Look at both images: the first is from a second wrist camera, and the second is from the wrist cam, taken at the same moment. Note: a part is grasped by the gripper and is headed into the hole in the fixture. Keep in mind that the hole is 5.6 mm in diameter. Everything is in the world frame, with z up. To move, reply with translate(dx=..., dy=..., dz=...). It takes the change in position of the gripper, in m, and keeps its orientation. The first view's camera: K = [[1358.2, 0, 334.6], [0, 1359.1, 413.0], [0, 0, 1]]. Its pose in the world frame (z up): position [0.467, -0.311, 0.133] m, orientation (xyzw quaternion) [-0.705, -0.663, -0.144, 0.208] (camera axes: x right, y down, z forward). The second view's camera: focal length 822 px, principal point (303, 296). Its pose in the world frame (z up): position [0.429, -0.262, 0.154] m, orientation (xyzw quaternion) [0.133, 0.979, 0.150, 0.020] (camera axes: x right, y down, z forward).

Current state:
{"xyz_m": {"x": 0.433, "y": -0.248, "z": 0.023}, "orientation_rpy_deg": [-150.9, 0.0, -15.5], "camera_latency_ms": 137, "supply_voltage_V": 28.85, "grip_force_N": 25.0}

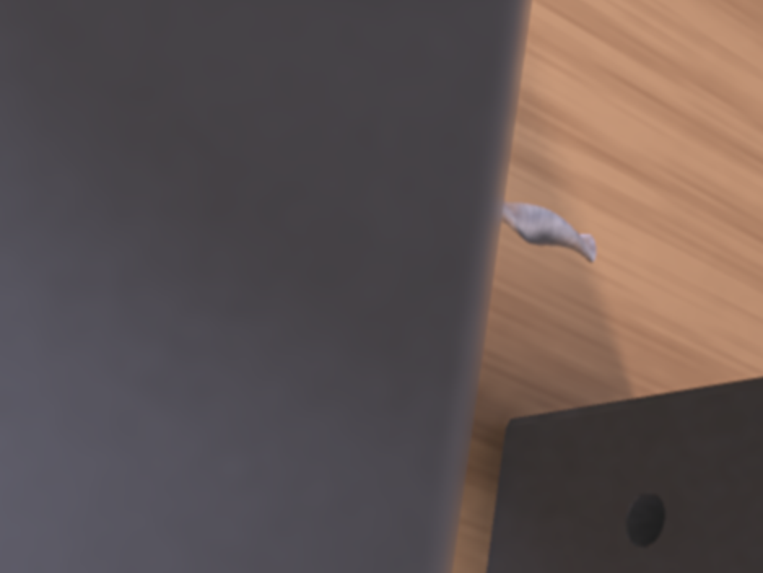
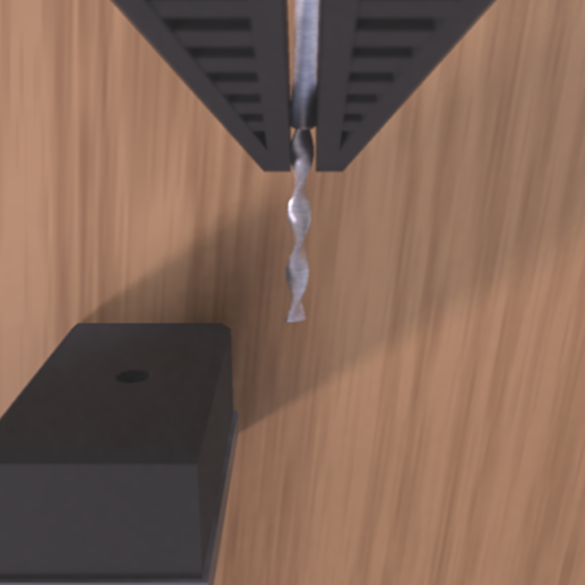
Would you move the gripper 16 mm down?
translate(dx=0.000, dy=0.000, dz=-0.016)
